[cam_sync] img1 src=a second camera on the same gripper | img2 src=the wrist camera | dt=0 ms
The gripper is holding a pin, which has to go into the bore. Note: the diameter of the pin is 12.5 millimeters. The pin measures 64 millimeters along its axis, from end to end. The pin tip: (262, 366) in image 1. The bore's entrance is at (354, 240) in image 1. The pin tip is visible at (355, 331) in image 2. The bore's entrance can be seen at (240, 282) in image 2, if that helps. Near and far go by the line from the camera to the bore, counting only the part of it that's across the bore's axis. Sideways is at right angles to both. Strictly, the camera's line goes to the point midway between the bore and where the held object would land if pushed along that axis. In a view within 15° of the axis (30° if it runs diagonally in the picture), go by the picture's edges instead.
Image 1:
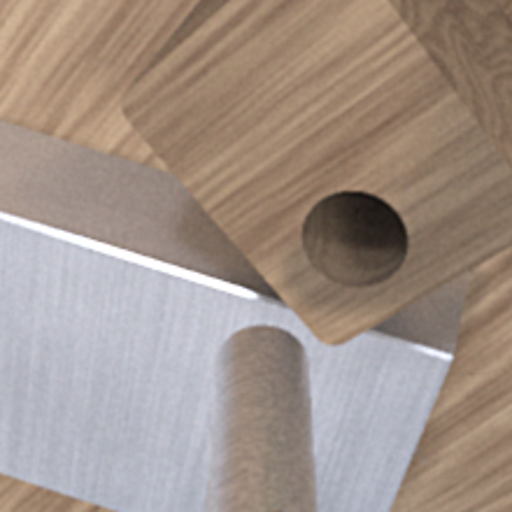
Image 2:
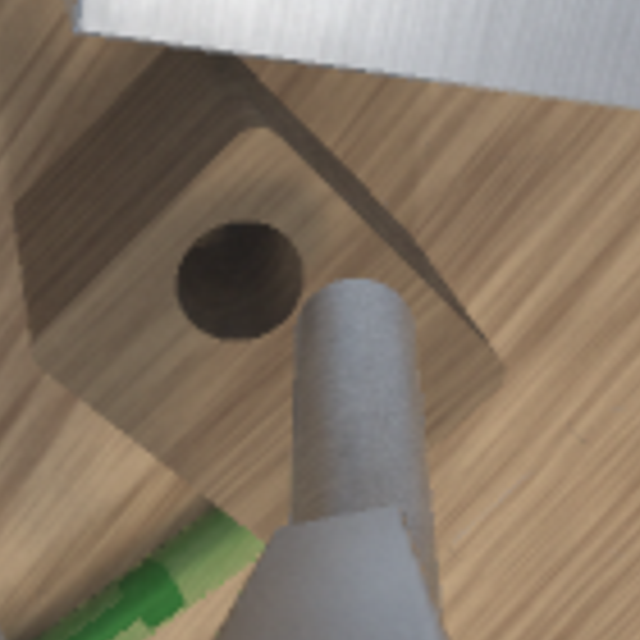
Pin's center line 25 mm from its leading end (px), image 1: (261, 478)
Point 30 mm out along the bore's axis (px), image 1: (313, 354)
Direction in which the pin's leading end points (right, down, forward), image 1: [0.02, -0.61, 0.79]
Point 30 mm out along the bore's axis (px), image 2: (293, 400)
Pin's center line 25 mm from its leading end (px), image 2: (359, 472)
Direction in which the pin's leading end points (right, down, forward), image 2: [0.00, -0.59, 0.81]
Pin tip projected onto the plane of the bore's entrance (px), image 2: (300, 234)
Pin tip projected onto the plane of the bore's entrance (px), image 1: (302, 266)
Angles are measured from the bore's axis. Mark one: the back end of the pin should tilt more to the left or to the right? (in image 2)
right
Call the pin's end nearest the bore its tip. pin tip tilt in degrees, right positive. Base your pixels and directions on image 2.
13.7
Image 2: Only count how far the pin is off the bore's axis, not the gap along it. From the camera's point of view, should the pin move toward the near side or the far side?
Toward the far side.
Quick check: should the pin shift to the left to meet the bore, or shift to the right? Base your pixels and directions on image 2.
It should shift to the left.
